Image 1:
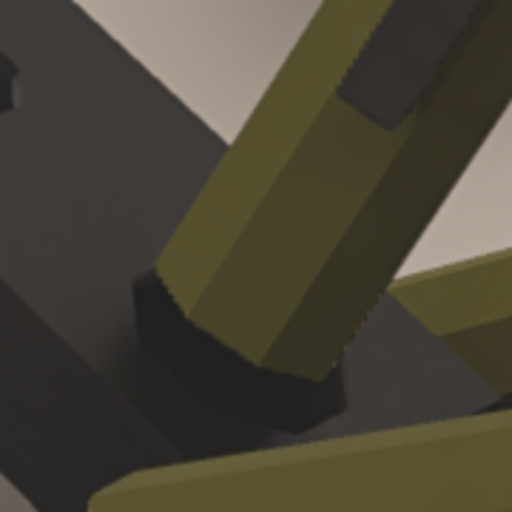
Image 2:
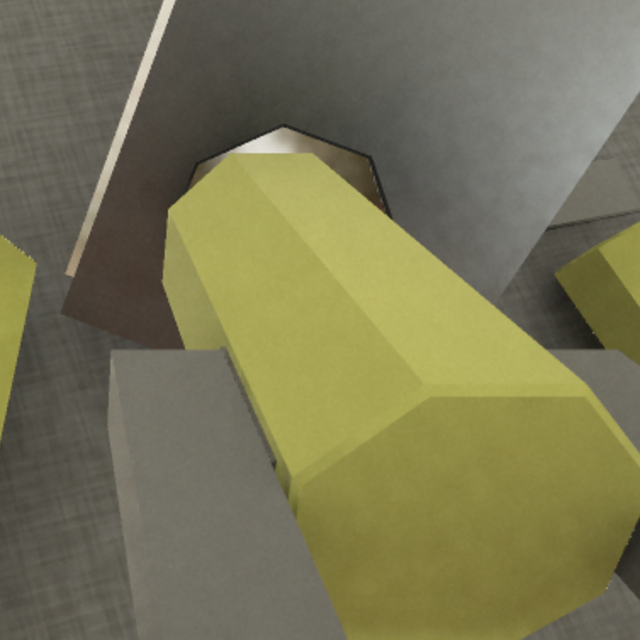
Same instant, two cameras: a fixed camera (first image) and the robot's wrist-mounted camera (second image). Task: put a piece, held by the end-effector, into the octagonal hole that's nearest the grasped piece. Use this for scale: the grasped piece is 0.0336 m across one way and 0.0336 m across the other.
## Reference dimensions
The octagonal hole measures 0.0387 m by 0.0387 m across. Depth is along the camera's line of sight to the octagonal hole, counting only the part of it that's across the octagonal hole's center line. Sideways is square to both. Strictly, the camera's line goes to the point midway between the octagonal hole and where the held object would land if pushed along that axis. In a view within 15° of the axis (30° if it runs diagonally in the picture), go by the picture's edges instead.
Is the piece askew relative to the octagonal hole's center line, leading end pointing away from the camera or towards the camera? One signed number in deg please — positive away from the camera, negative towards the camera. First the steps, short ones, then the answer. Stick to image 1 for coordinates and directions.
If it were straight, the piece would be seen about 57° from end-on
It's seen about 68° from end-on
Its tail end leans 68 - 57 = 11° away from the camera, so its leading end points towards the camera
Final answer: -11

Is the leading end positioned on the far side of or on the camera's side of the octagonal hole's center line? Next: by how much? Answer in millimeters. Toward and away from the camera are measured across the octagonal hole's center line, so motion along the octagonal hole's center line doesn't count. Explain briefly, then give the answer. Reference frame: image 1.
Image 1: leading end at (245, 314), octagonal hole at (242, 342)
Image 2: leading end at (257, 245), octagonal hole at (277, 241)
Let g be the gap along the axis, d the offset away from image 1's camera, and s the offset to the right in image 1
s ≈ -1.8 mm
In image 1 it looks 4.3 mm out along the axis: 0.83 g + 0.56 d = 4.3
In image 2 it looks -3.5 mm across the axis (right is positive): 0.97 d - 0.24 s = -3.5
Solving: g = 7.9 mm, d = -4.1 mm
Final answer: camera's side, 4.1 mm

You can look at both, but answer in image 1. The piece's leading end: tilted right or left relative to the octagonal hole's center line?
left
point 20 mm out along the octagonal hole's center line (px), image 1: (294, 256)
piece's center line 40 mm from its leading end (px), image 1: (370, 124)
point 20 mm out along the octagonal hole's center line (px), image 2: (284, 279)
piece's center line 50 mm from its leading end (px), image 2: (350, 382)
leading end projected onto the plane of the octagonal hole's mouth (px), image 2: (255, 231)
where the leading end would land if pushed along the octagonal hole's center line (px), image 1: (225, 348)
